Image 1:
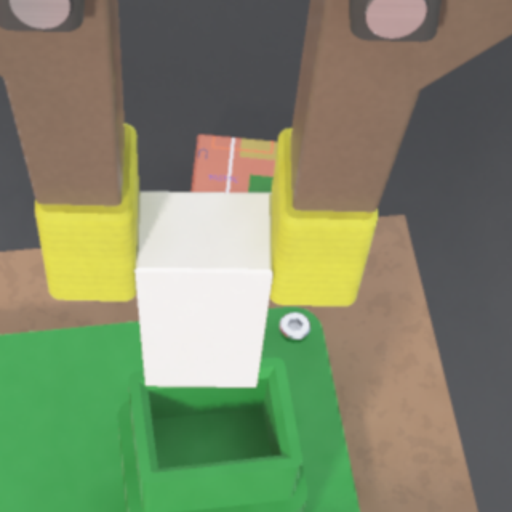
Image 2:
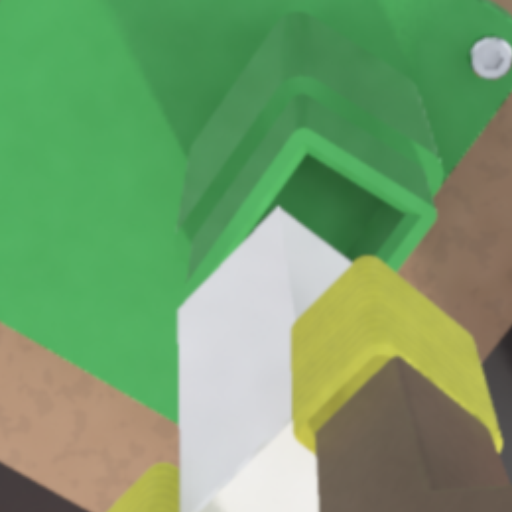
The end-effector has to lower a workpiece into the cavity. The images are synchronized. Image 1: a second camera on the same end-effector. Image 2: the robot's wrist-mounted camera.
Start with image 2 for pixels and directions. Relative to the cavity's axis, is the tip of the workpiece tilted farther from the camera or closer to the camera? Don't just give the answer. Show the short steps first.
If it were straight, the workpiece would be seen about 27° from end-on
It's seen about 32° from end-on
Its tail end leans 32 - 27 = 5° farther from the camera, so its tip points closer to the camera
Answer: closer

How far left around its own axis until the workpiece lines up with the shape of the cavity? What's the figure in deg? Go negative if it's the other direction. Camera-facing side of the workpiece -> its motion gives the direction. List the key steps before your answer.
Across its tip, its midline runs from (215, 334) to (314, 233)
Matched to the cavity, that would run from (224, 339) to (306, 228)
So it's rolled about 8° right
Answer: +8

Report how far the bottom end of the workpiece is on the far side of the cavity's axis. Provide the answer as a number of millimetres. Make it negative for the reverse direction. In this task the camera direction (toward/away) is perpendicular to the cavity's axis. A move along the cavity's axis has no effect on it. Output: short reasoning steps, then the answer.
Image 2: tip at (264, 284), cavity at (310, 252)
Image 1: tip at (201, 353), cavity at (214, 418)
Let g be the gap along the axis, d the offset away from image 2's camera, and s the offset to the right in image 2
s ≈ -4.7 mm
In image 2 it looks 2.9 mm out along the axis: 0.44 g + 0.9 d + 0.03 s = 2.9
In image 1 it looks 8.5 mm out along the axis: 0.49 g - 0.64 d - 0.6 s = 8.5
Solving: g = 9.8 mm, d = -1.4 mm
Answer: -1.4

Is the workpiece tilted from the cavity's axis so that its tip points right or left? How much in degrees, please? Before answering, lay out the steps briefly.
Tip at (264, 284)
20 mm back along its center line: (280, 414)
If it were straight, that would be at (262, 396)
The difference has a component of 17.5 px right
At about 11.96 px/mm, that's 17.5 / 11.96 = 1.5 mm
Its tail end leans asin(1.5 / 20) = 4° that way, so its tip points left
Answer: 4° left

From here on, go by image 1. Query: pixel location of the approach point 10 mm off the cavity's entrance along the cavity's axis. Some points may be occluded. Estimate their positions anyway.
(217, 381)

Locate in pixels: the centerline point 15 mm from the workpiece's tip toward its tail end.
(202, 298)

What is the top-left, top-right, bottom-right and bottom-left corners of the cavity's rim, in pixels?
(147, 386), (268, 374), (282, 451), (158, 465)

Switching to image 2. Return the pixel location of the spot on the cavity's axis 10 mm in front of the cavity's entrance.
(312, 297)

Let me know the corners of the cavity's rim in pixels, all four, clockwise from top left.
(307, 156), (406, 218), (313, 344), (214, 285)

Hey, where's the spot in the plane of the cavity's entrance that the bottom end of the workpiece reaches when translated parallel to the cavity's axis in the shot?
(265, 240)

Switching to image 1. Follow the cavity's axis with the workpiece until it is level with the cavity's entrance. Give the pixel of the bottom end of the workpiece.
(199, 391)
